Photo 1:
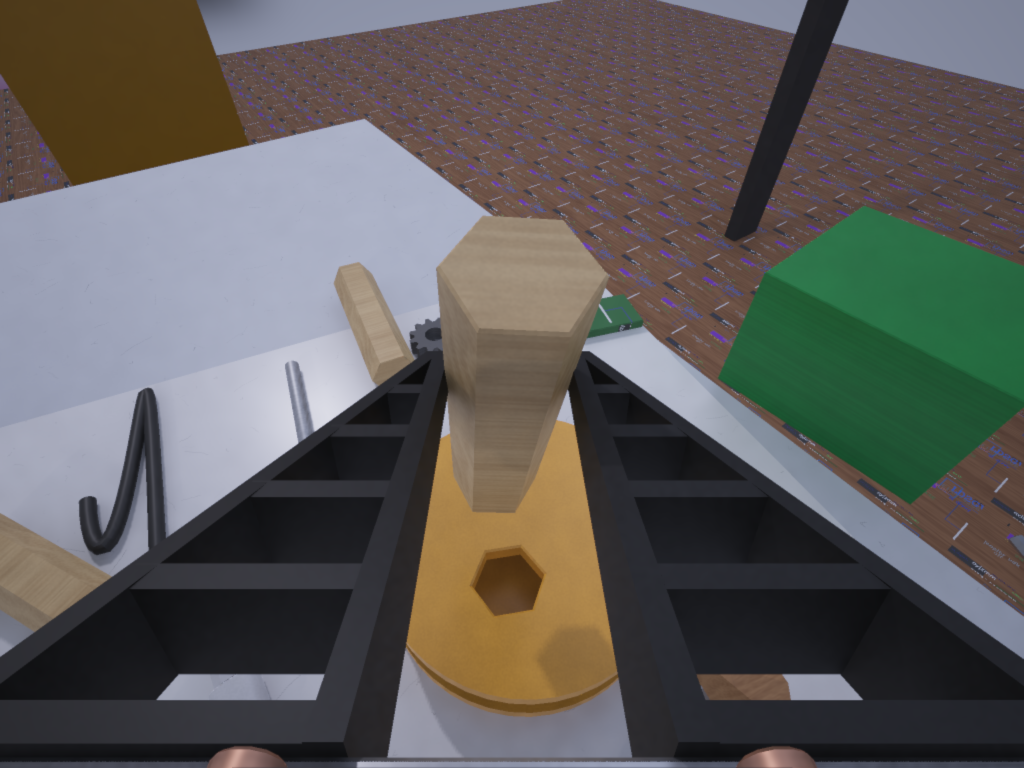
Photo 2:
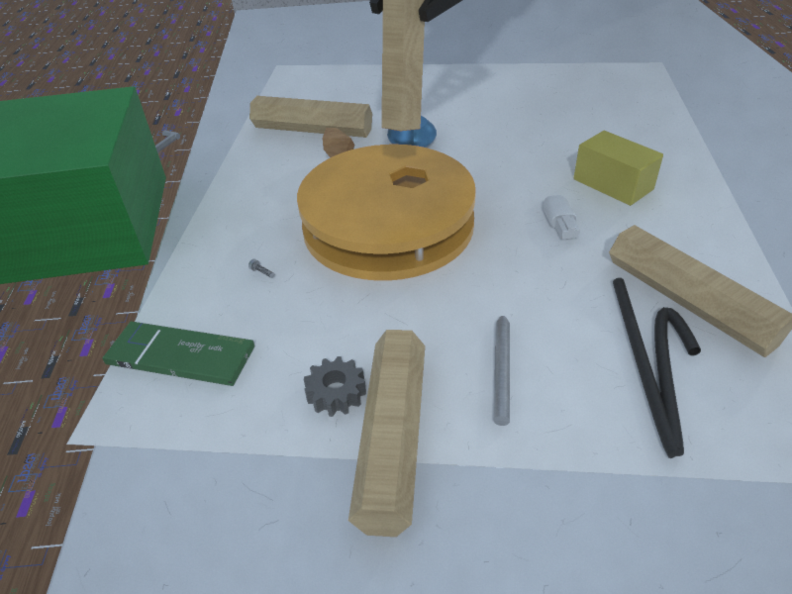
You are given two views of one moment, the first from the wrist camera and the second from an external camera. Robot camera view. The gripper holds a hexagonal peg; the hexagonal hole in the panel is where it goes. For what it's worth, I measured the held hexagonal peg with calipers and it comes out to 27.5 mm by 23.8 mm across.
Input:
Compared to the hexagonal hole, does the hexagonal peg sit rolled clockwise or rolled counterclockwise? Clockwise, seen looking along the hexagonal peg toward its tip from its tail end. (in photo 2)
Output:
clockwise
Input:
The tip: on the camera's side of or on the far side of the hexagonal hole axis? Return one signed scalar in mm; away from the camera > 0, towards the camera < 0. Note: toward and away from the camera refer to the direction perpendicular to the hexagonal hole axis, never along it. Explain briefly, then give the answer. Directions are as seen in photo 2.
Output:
Photo 2: tip at [400, 125], hexagonal hole at [409, 176]
Photo 1: tip at [494, 477], hexagonal hole at [508, 579]
Let g be the gap along the axis, d the offset away from photo 2's camera, and s the offset to the right in photo 2
s ≈ -4.1 mm
In photo 2 it looks 31.2 mm out along the axis: 0.85 g + 0.53 d = 31.2
In photo 1 it looks 31.9 mm out along the axis: 0.37 g - 0.79 d - 0.48 s = 31.9
Solving: g = 46.7 mm, d = -16.0 mm
Final answer: -16.0
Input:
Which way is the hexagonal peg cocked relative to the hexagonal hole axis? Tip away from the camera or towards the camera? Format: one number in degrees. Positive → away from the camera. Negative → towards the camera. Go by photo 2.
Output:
-14
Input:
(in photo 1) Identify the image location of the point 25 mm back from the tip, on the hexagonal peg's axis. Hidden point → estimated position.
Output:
[498, 451]
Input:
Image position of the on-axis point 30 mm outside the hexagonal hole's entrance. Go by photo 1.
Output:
[508, 544]
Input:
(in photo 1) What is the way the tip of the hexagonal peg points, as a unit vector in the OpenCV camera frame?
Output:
[-0.07, 0.48, 0.87]
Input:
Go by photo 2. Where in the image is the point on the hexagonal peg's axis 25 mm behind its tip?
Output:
[402, 84]
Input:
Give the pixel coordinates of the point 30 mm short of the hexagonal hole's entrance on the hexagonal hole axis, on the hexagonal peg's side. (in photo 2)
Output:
[407, 137]
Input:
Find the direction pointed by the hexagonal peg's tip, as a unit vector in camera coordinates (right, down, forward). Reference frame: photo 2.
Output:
[-0.02, 0.88, 0.48]
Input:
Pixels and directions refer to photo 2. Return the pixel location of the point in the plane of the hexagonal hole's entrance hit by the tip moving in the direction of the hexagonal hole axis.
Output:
[403, 189]
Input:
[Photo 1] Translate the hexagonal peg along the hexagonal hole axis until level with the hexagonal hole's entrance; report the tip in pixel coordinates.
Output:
[496, 540]
